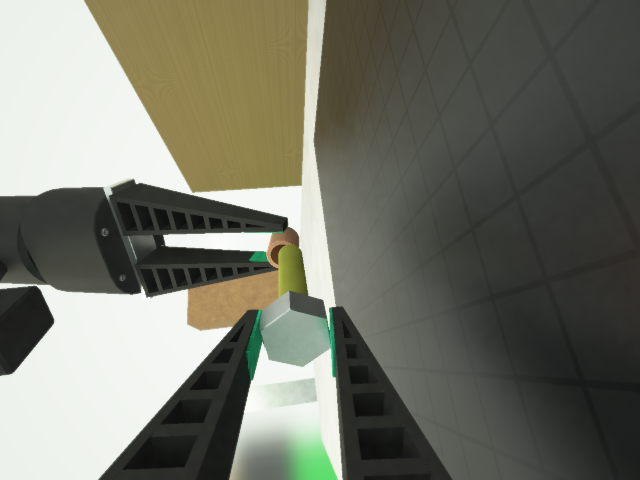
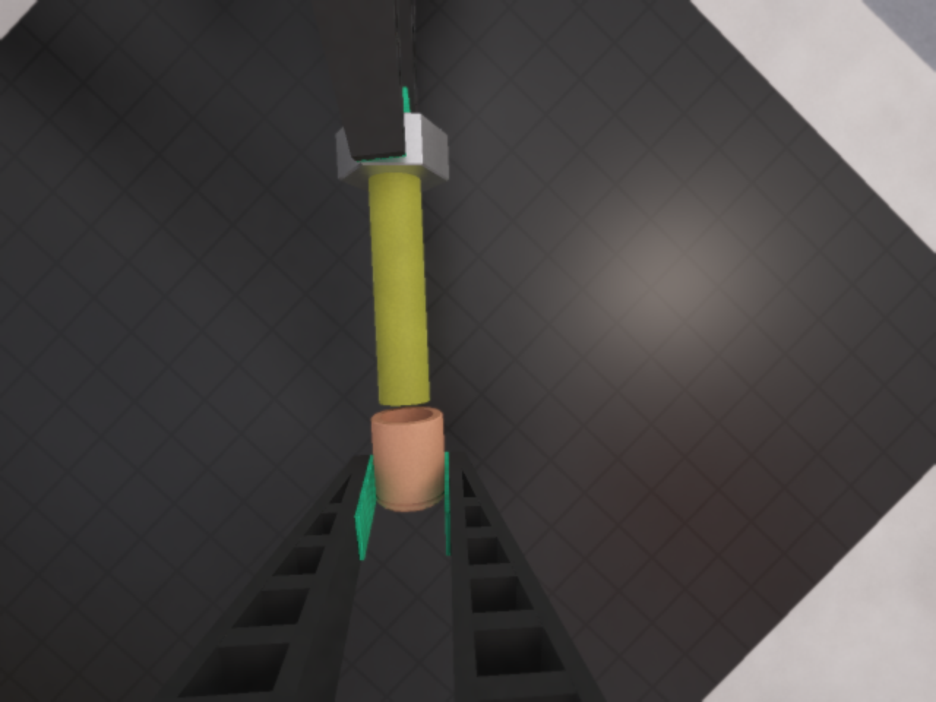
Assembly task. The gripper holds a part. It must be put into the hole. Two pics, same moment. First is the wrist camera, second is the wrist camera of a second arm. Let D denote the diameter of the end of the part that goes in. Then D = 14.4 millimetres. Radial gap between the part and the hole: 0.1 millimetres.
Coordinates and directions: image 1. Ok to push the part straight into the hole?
No. Tilt the part's tail end 5° left, pivoting on its leading end. Move the part 4.7 mm left and 2.1 mm to the far side. Then slide it straight in.
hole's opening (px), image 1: [282, 255]
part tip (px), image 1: [290, 255]
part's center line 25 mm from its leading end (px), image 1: [292, 275]
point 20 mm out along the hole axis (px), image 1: [280, 271]
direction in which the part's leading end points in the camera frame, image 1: [-0.13, -0.41, 0.90]
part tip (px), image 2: [404, 401]
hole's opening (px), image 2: [407, 415]
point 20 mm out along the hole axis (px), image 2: [403, 343]
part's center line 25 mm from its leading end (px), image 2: [400, 314]
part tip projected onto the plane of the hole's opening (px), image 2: [405, 410]
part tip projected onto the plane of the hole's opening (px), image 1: [290, 253]
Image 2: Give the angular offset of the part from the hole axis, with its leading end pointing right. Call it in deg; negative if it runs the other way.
-1
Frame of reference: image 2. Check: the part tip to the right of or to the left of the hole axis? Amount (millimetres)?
0.5 mm left
